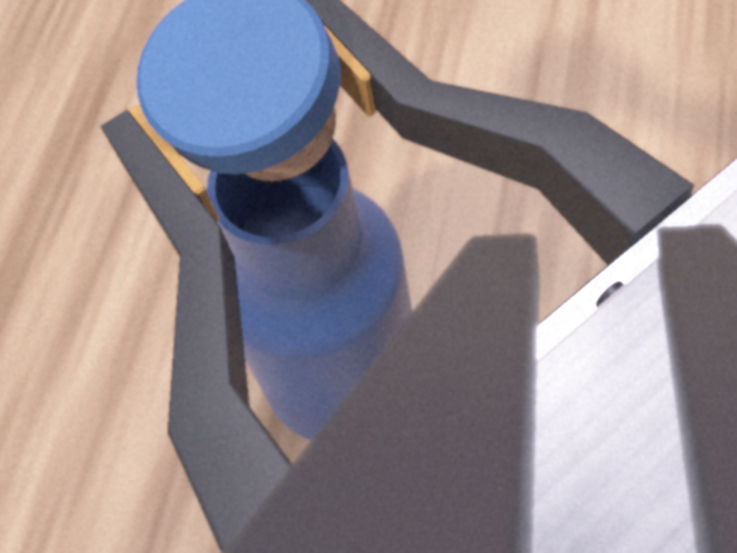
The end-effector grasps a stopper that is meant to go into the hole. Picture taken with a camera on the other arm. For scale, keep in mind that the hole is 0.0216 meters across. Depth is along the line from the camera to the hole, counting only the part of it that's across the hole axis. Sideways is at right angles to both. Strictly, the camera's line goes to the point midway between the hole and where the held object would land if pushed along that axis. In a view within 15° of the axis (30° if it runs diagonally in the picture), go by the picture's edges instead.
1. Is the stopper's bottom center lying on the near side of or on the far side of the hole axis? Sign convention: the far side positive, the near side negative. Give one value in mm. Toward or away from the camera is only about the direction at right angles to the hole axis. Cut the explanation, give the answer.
3.2
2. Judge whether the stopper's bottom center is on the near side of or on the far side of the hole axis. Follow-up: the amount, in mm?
3.2 mm to the far side
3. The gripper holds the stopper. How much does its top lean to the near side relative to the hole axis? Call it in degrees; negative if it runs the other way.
4
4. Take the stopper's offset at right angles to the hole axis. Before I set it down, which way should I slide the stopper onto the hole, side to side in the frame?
Left
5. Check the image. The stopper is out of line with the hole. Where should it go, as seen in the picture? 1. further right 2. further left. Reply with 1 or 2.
2
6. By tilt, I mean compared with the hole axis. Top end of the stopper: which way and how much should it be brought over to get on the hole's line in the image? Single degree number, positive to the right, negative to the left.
9°
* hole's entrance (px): (278, 180)
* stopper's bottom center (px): (279, 126)
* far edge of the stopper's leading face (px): (263, 79)
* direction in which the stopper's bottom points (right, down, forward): [0.07, 0.44, 0.90]
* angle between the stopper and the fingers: 89°
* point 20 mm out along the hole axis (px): (258, 123)
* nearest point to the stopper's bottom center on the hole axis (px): (267, 147)
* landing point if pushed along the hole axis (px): (290, 159)
